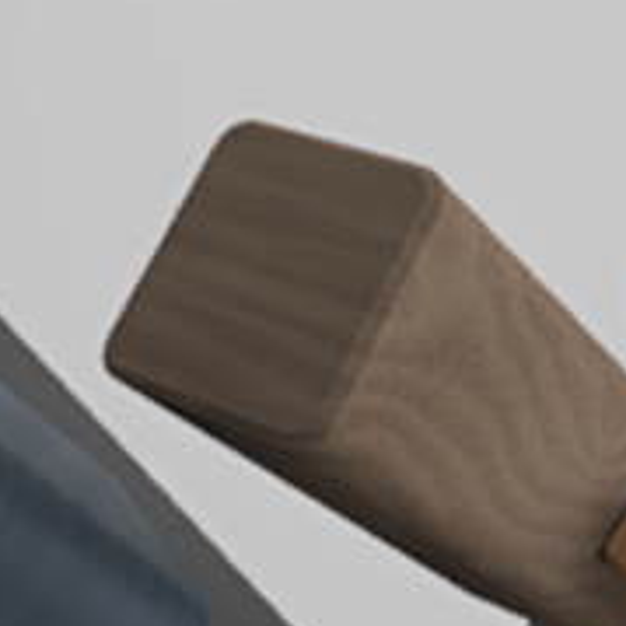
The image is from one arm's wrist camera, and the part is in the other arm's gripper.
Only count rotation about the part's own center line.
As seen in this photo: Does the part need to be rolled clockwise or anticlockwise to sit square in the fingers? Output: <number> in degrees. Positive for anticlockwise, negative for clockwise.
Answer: -12
